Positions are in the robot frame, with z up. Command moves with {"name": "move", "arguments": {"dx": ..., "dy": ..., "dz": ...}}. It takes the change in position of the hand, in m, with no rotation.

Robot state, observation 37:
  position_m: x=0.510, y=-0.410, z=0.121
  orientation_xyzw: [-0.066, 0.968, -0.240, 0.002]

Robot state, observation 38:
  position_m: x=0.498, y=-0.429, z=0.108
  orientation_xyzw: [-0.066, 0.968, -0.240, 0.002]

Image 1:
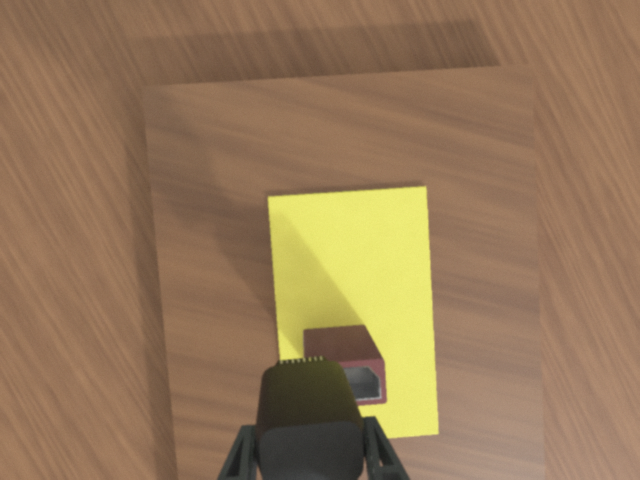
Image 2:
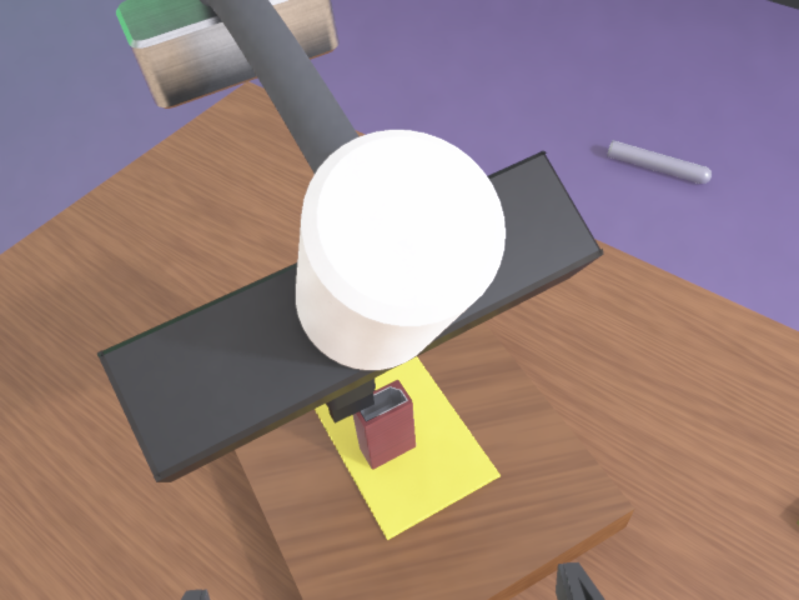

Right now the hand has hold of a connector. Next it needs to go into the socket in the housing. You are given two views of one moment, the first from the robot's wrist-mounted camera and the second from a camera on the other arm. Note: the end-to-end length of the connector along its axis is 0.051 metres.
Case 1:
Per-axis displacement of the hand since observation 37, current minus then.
x=-0.012, y=-0.019, z=-0.013

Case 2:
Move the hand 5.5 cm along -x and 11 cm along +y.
{"name": "move", "arguments": {"dx": -0.055, "dy": 0.110, "dz": 0.000}}

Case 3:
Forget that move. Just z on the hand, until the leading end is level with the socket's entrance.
{"name": "move", "arguments": {"dx": 0.000, "dy": 0.000, "dz": 0.000}}
